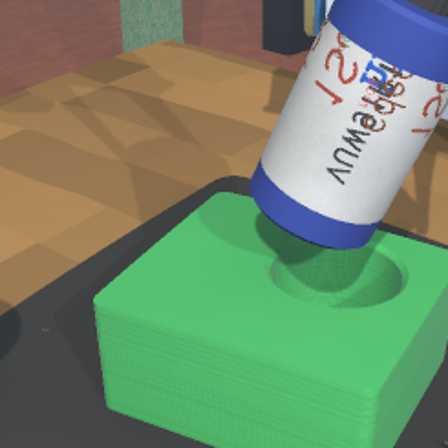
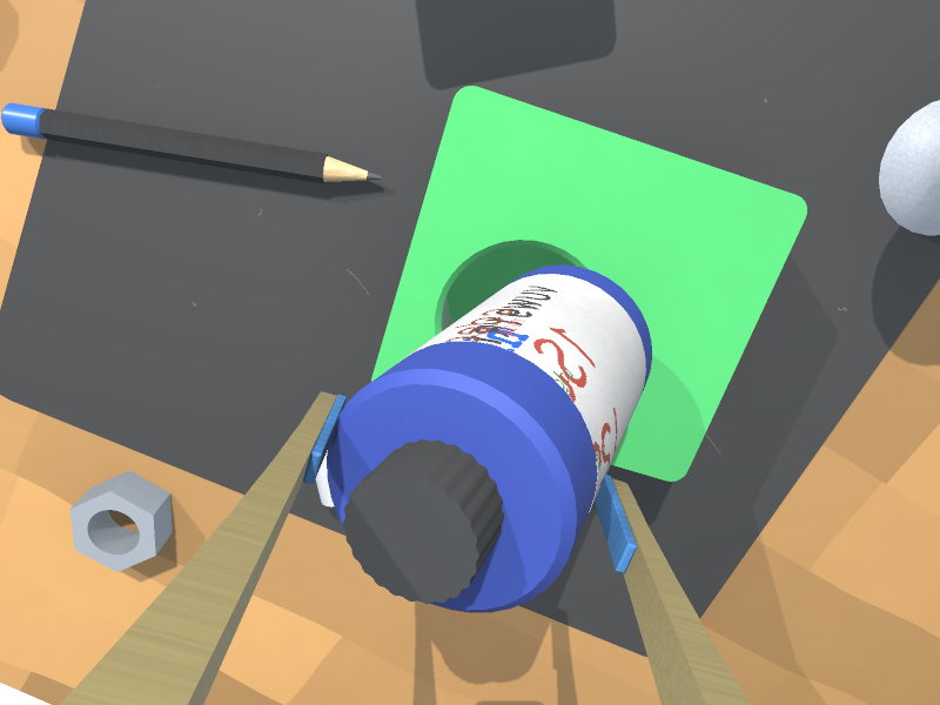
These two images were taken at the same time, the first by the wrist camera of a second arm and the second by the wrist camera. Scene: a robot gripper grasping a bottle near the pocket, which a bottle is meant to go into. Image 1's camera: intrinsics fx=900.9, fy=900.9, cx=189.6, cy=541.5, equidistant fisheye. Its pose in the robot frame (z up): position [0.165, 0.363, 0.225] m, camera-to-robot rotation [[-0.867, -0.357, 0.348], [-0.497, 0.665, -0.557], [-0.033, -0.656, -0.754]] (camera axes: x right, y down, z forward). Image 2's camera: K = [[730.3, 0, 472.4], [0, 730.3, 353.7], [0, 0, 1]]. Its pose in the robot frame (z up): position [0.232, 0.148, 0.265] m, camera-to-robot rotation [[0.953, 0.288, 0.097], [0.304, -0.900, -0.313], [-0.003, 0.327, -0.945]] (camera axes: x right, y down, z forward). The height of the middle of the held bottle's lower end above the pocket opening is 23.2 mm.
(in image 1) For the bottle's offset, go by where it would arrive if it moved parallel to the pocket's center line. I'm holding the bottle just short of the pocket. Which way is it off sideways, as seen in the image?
Left.
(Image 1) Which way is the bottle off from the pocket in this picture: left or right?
left
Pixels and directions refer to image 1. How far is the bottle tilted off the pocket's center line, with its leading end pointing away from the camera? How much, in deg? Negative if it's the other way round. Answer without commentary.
1.0
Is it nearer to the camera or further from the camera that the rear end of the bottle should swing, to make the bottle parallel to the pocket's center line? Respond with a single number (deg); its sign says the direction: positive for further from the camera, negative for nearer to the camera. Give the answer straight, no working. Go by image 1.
1.0
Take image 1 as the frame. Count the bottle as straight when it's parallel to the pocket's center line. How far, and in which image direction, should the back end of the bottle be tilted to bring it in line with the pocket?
21.1° to the left
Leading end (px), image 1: [309, 211]
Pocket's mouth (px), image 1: [337, 268]
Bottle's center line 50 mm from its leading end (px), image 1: [369, 95]
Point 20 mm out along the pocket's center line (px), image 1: [340, 221]
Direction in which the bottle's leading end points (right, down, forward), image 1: [-0.32, 0.57, 0.76]
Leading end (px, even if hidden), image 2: [566, 347]
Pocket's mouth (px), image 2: [520, 325]
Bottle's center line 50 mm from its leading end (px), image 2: [509, 416]
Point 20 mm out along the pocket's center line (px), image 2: [525, 346]
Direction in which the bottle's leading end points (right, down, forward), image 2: [0.36, -0.31, 0.88]
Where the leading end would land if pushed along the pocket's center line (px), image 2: [557, 323]
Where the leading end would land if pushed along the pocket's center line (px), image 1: [306, 266]
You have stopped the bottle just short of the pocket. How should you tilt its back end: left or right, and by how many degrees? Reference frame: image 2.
Right, 20.3°
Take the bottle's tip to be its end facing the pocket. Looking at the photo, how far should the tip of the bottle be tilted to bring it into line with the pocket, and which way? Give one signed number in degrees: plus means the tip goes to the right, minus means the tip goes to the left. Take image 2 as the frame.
-20.3°
